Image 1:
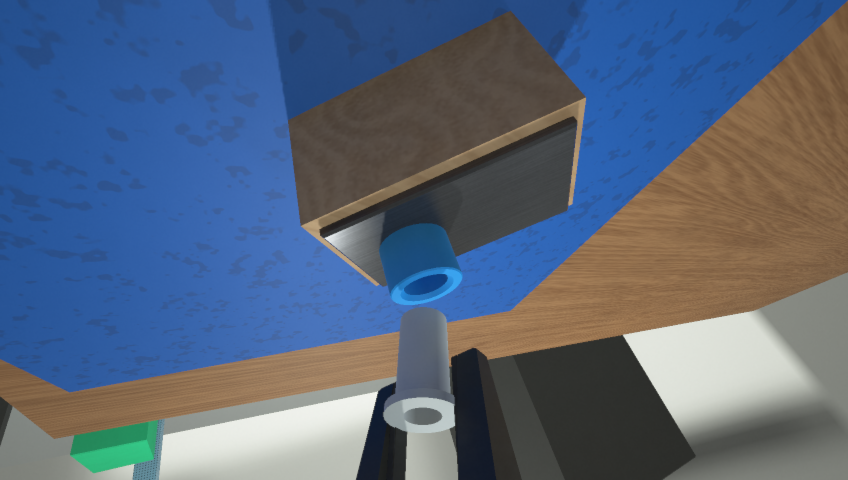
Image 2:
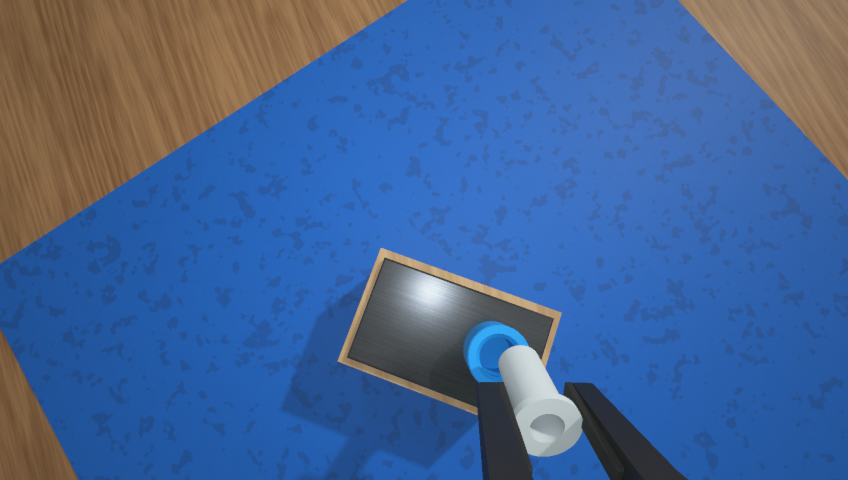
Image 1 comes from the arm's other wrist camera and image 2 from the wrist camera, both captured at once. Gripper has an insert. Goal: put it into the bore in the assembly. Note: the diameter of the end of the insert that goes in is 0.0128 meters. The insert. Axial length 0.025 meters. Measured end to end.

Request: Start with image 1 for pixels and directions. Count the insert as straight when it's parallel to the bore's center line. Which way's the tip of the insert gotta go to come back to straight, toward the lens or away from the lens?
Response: Toward

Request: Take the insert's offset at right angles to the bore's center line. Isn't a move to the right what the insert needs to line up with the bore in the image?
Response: Yes

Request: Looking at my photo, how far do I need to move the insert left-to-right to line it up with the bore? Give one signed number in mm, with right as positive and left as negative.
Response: +4 mm

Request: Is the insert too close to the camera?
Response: No.

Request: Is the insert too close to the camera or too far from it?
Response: Too far

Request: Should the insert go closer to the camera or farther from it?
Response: Closer

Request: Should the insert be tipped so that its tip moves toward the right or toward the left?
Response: Its tip should move toward the left.
